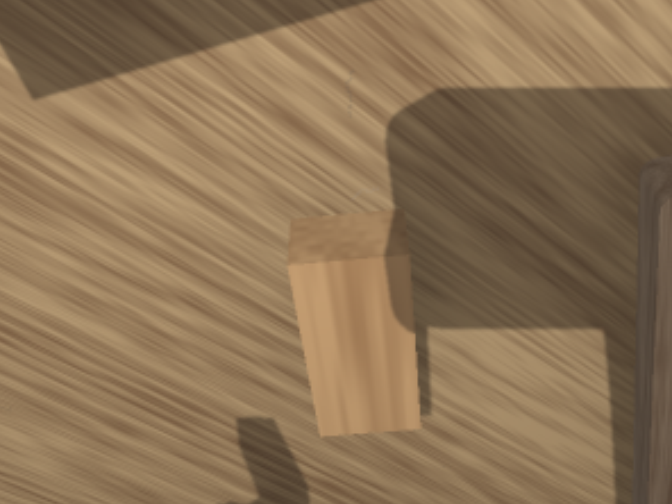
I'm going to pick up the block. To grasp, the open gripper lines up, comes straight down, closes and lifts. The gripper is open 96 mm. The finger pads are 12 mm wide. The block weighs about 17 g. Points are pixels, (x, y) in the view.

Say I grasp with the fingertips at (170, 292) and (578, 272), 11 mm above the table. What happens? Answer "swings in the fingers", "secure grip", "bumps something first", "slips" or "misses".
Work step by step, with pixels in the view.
Way in: clear.
The fingers overlap it by 7 mm from their tips.
Width at the pads: 26 mm
Once gripped, the pads press on it head-on.
Weight: about 17 g
Center of mass: (359, 330), 17 mm horizontally from the middle of where it's gripped
The pads can hold that.
Answer: secure grip
